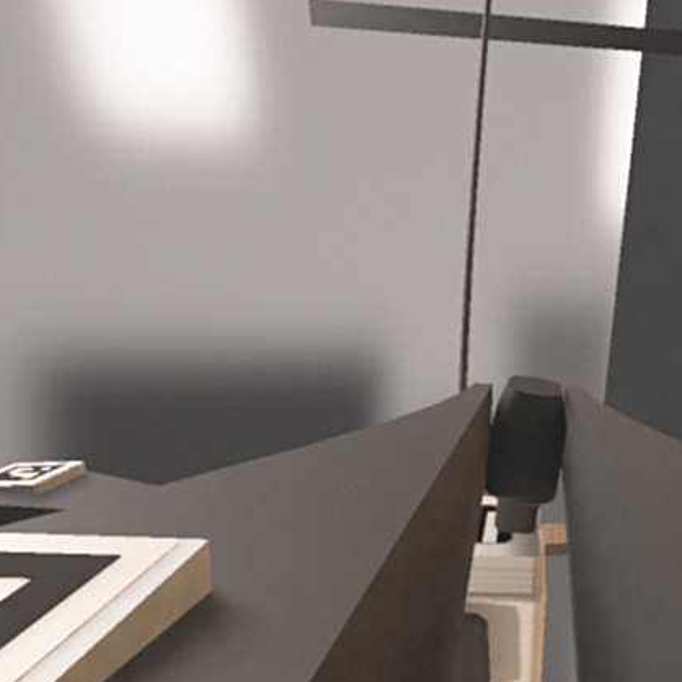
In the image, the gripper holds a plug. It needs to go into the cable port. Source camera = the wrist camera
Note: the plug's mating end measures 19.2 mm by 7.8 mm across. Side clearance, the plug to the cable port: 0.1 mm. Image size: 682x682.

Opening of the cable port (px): (491, 523)
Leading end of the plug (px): (515, 514)
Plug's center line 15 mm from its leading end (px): (526, 441)
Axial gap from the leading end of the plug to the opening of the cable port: 2.7 mm
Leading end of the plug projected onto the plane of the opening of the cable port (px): (515, 527)
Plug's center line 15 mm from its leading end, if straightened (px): (518, 440)

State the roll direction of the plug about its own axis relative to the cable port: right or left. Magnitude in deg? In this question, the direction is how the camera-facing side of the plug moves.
0°

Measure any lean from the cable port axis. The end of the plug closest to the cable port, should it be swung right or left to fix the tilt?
It should be swung right.

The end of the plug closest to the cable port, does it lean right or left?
It leans left.

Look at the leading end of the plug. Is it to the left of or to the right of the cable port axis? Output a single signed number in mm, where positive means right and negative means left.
4.6

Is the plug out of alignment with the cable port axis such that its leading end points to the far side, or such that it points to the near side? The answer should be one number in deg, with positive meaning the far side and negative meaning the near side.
-1

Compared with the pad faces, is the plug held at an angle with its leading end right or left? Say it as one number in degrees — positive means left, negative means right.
6

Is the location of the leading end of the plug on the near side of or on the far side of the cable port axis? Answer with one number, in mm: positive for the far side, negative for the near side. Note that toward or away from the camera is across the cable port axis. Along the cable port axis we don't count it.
-2.1

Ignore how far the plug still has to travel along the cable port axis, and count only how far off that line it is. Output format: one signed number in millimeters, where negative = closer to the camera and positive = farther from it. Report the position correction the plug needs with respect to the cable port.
2.1
